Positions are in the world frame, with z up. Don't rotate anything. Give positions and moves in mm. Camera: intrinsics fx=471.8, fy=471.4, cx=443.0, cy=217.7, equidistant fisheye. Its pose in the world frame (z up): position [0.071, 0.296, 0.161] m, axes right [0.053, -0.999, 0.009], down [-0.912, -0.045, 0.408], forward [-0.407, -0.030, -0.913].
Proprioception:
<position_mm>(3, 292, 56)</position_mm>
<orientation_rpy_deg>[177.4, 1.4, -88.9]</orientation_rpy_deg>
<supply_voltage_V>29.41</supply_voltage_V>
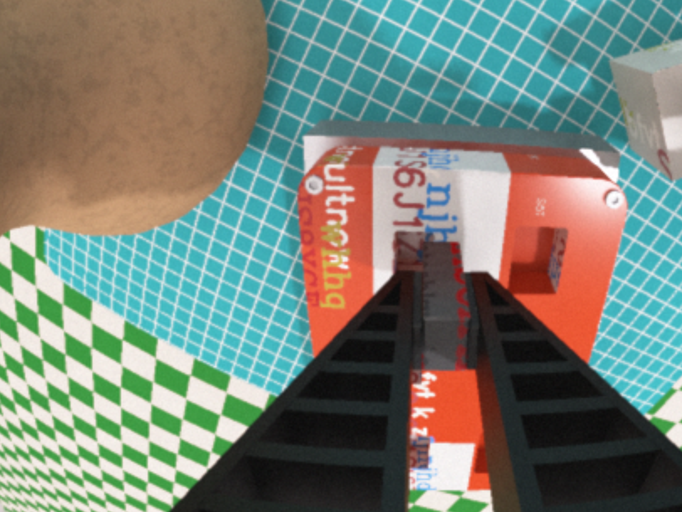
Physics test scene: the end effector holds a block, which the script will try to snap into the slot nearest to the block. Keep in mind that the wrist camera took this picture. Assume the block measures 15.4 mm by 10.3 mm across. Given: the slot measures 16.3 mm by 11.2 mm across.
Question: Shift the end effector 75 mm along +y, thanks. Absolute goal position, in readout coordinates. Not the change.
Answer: (3, 367, 56)
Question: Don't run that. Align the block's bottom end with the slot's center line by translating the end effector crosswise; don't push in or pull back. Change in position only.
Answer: (1, 8, 0)
